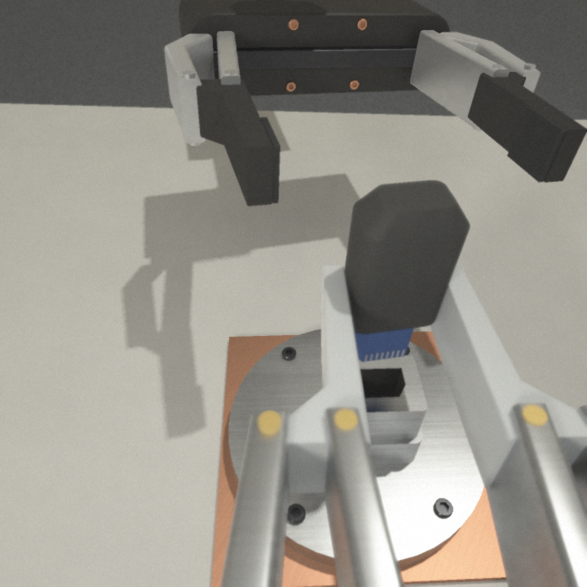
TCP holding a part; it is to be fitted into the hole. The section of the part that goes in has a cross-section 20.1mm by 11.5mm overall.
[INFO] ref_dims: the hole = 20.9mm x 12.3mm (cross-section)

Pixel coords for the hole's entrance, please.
(375, 382)
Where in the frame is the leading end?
(378, 345)
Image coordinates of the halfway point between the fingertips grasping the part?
(387, 292)
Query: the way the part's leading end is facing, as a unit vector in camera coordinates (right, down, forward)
[-0.02, 0.68, 0.73]
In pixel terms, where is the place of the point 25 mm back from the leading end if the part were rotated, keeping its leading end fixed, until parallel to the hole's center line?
(389, 289)
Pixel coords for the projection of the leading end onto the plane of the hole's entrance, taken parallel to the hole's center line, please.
(370, 380)
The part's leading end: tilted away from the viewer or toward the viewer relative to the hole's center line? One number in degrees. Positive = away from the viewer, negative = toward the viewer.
2
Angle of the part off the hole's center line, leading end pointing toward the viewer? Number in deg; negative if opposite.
-2
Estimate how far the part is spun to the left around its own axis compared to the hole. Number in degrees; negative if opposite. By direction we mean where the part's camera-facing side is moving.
-8
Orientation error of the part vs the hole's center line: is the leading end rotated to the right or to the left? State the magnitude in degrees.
Left, 2 degrees
